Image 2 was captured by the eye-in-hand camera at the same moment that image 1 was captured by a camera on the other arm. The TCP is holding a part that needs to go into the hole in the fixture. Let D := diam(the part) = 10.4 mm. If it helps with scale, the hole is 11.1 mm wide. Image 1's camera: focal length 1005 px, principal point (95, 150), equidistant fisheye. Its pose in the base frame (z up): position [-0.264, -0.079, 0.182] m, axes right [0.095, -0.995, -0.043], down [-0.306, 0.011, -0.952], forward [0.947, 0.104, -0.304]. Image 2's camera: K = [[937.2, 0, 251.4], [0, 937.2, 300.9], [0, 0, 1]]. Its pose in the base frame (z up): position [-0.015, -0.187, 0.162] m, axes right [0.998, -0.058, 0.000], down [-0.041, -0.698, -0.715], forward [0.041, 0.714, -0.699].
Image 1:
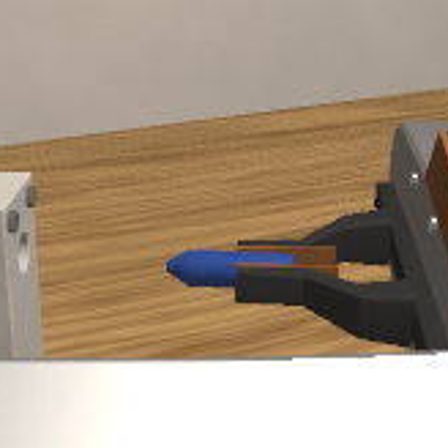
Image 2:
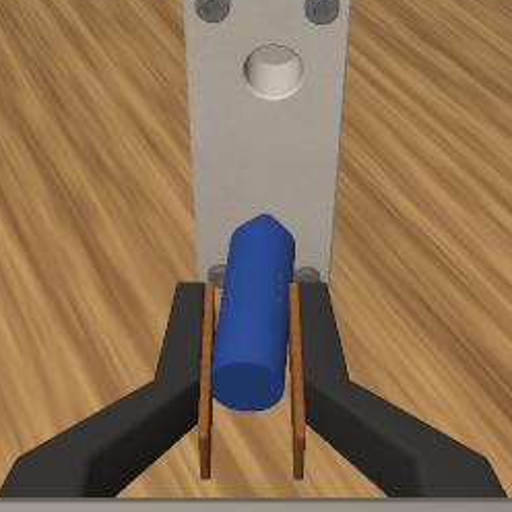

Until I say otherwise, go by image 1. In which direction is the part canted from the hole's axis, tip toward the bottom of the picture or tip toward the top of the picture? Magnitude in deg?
Up, 1°
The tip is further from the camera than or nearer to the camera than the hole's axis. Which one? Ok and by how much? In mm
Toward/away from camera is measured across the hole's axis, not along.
Further, 0.8 mm
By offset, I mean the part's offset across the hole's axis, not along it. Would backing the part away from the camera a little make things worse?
Yes
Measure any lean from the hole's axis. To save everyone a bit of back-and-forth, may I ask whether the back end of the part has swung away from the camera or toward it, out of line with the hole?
Toward
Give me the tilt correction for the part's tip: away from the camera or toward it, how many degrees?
Toward the camera, 2°
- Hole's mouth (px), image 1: (23, 252)
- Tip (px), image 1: (167, 266)
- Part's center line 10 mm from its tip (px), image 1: (202, 268)
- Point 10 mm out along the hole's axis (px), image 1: (57, 254)
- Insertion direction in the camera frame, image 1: [-0.98, -0.02, 0.20]
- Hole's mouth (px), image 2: (273, 73)
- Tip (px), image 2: (265, 220)
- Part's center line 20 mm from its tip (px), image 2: (255, 306)
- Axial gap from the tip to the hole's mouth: 41.5 mm
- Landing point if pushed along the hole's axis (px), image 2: (271, 84)
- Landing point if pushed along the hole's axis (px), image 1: (24, 260)
